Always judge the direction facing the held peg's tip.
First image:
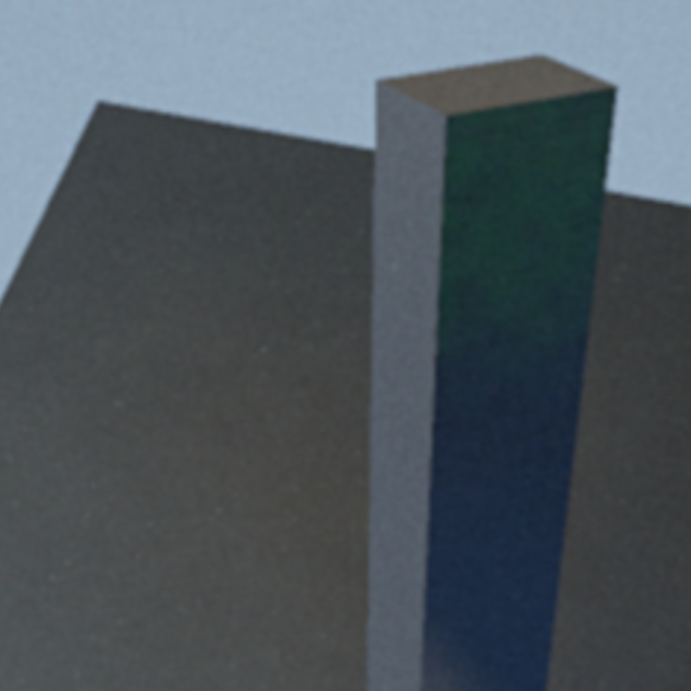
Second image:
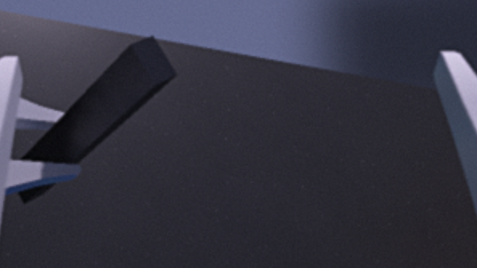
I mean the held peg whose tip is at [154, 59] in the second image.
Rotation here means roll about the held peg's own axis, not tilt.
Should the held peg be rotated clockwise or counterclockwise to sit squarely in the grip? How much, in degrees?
28° clockwise

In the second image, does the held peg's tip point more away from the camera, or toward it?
Toward

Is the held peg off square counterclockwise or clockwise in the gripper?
Counterclockwise
